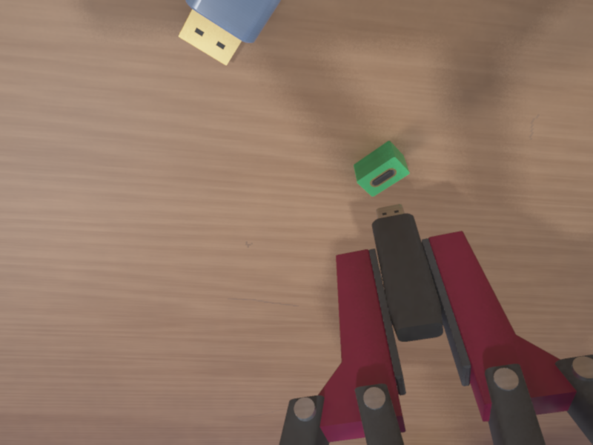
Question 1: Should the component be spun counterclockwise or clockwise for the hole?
Counterclockwise
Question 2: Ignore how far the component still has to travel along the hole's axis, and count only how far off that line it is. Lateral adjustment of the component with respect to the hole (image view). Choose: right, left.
Right
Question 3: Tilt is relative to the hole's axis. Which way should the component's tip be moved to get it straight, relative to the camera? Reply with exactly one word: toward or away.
toward
